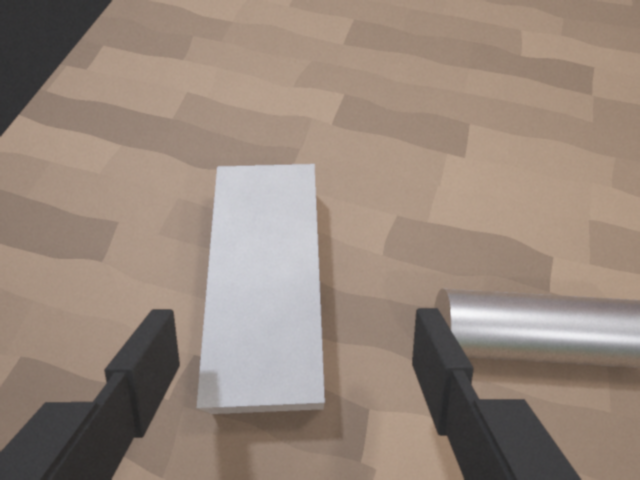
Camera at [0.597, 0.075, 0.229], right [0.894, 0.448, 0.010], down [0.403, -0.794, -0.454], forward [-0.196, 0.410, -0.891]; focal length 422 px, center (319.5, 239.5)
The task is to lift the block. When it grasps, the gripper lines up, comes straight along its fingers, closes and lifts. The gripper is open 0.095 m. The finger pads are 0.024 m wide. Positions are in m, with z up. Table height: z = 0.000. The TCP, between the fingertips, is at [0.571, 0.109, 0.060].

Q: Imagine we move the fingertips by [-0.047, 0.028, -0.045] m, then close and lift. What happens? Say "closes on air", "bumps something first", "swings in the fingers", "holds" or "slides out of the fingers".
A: holds
